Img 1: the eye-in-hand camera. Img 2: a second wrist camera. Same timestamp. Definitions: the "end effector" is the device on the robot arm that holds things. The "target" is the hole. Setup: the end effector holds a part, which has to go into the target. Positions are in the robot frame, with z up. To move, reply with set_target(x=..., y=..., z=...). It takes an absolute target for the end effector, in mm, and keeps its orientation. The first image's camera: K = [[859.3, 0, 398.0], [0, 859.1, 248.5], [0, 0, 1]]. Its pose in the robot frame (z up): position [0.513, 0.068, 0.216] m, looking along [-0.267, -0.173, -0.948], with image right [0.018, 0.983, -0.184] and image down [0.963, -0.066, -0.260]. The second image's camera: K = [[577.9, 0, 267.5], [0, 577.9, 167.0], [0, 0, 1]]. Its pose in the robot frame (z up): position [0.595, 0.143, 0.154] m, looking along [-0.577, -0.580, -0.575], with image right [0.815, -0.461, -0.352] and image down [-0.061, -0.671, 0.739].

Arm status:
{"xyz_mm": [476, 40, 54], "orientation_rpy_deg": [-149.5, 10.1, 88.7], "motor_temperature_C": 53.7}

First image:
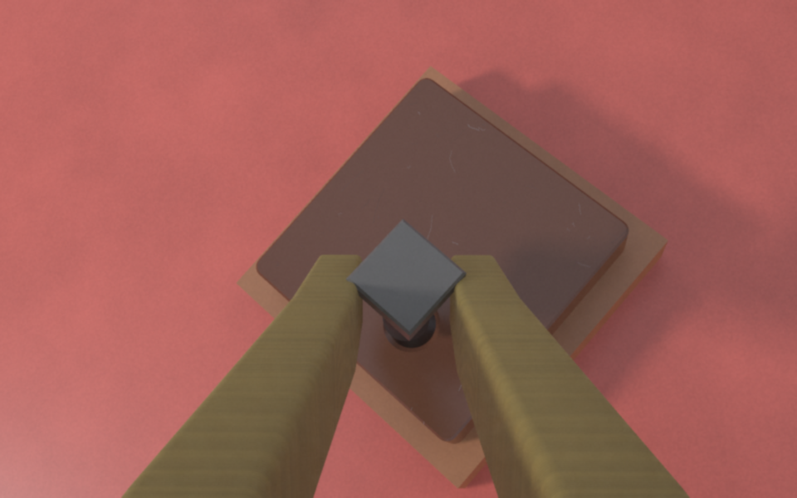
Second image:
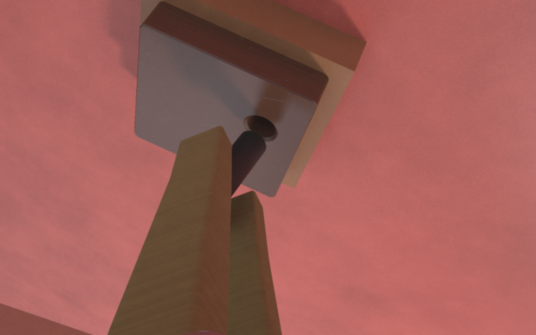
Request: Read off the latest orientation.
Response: [-149.5, 10.1, 88.7]
